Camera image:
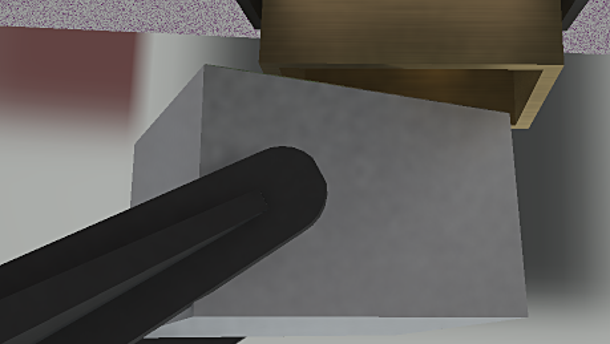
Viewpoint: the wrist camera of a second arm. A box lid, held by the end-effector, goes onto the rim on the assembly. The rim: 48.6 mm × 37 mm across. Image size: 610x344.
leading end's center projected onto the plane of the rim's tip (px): (317, 96)
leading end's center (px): (316, 127)
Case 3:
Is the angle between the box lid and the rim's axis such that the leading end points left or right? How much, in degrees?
left, 3 degrees
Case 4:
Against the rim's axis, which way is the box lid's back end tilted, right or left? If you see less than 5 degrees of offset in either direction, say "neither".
neither
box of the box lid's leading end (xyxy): [134, 62, 509, 169]
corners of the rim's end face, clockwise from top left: (258, 62), (564, 64), (528, 128), (289, 127)
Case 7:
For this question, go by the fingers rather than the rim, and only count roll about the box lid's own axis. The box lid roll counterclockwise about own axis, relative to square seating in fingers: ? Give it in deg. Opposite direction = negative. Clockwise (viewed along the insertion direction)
-30
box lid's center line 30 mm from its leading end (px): (317, 300)
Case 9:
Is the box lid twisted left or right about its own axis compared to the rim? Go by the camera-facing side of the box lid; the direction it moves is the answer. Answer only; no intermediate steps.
right
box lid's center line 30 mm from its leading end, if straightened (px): (309, 301)
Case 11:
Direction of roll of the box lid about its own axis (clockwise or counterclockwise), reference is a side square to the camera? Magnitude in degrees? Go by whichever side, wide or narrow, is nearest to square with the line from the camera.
clockwise, 25 degrees
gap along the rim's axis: 5.8 mm
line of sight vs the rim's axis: 72 degrees
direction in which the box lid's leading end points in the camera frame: [-0.04, -0.94, 0.33]
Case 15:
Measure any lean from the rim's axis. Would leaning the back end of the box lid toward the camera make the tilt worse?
Yes
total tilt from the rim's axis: 3 degrees
